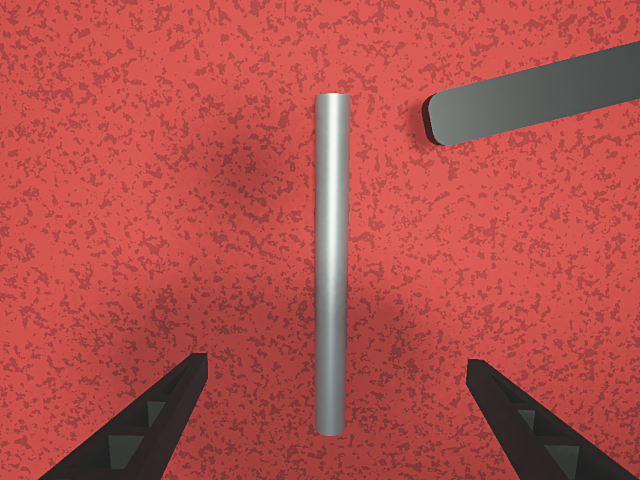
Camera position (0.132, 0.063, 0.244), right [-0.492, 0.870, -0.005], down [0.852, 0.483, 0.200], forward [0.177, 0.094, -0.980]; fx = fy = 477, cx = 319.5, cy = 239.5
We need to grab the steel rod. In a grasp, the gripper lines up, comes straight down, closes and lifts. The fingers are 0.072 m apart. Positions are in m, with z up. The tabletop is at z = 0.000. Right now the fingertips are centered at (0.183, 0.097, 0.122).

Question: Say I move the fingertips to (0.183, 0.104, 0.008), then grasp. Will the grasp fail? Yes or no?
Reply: No

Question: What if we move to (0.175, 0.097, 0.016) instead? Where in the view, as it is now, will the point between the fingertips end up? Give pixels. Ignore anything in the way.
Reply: (339, 255)

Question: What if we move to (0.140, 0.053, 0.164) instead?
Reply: (246, 155)
